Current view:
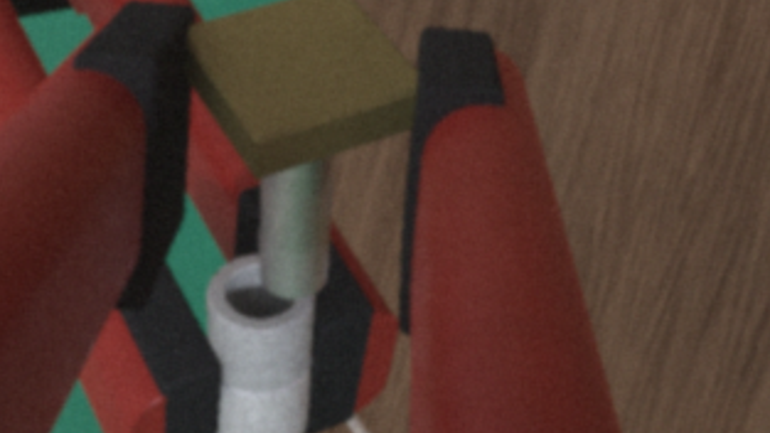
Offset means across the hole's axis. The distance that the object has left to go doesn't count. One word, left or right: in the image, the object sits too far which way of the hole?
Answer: right
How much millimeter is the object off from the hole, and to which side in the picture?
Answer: 3.6 mm to the right
